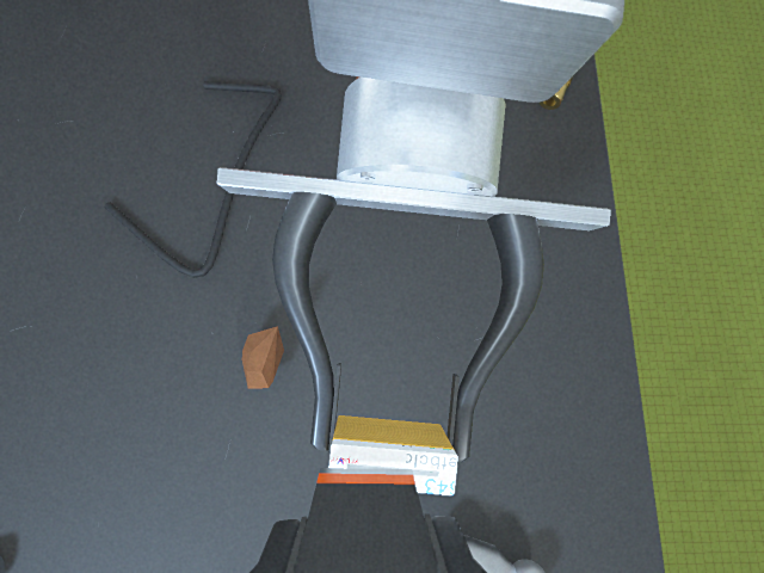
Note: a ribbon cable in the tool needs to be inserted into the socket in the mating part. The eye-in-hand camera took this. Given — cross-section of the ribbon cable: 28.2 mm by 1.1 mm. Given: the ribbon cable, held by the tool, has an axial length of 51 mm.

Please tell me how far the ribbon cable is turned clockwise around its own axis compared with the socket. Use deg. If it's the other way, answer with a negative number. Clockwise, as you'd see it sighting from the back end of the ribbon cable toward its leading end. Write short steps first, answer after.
Across its leading end, its midline runs from [320, 469] to [411, 470]
Matched to the socket, that would run from [321, 466] to [411, 474]
So it's rolled about 4° counterclockwise
Answer: -4
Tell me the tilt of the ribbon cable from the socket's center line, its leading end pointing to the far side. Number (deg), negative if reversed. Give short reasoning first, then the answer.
If it were straight, the ribbon cable would be seen about 22° from end-on
It's seen about 22° from end-on
Its back end leans 22 - 22 = 0°
Answer: 0
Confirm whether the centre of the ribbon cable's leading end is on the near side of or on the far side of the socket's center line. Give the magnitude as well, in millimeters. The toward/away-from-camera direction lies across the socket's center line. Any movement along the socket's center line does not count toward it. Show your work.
Leading end at [366, 470], socket at [393, 470]
Gap along the axis ≈ 2.3 mm
Pushed straight in, it lands at [366, 467]
Its miss has a component of 5.3 px to the near side
Scale that way ≈ 3.19 px/mm
Offset = 5.3 / 3.19 = 1.7 mm
Answer: near side, 1.7 mm
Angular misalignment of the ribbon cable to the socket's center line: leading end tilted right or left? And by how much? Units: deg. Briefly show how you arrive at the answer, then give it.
Leading end at [366, 470]
30 mm back along its center line: [366, 520]
If it were straight, that would be at [366, 520]
The difference has a component of 0.0 px right
At about 4.16 px/mm, that's 0.0 / 4.16 = 0.0 mm
Its back end leans asin(0.0 / 30) = 0° that way
Answer: 0°
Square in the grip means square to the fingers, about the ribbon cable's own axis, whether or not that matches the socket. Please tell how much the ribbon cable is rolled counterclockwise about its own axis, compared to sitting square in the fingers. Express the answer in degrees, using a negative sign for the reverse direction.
-2
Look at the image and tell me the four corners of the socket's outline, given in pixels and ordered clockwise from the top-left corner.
[347, 463], [439, 471], [438, 477], [346, 469]
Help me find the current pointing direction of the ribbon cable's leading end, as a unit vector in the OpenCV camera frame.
[-0.03, 0.00, 1.00]
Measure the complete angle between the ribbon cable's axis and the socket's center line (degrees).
0°
